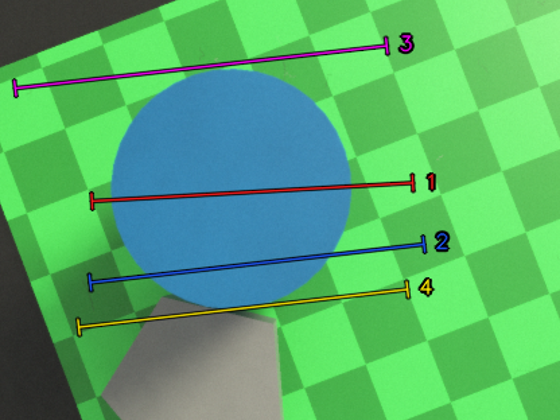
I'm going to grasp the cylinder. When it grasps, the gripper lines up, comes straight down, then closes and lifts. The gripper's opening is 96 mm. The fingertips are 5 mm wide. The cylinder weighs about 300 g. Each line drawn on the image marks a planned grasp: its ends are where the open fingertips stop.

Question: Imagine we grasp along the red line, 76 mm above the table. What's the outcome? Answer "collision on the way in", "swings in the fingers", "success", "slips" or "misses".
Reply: success
